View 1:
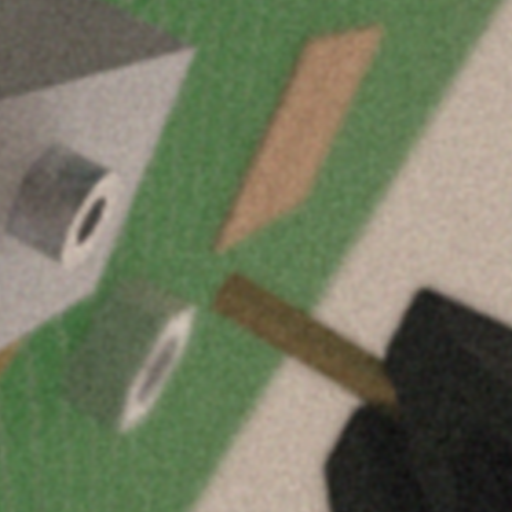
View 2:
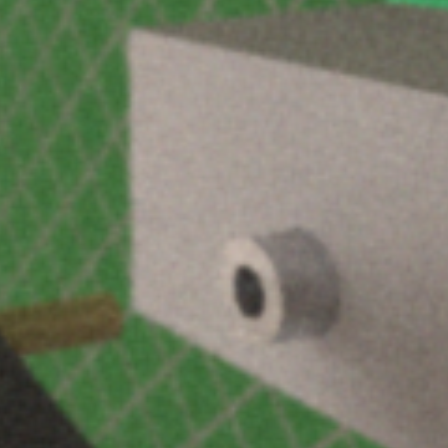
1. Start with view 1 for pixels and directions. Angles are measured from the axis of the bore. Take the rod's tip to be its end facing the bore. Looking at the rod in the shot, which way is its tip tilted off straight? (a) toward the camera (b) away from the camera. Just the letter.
b

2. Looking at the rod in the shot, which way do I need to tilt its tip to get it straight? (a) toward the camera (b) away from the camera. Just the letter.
a

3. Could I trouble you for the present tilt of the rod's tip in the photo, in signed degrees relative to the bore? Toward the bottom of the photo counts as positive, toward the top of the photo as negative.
-2°

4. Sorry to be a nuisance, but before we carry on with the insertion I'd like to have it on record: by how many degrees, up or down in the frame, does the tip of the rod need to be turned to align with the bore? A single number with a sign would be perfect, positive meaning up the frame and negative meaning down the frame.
-2°

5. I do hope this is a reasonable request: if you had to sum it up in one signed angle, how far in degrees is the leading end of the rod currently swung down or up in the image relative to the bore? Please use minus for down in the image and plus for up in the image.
+2°
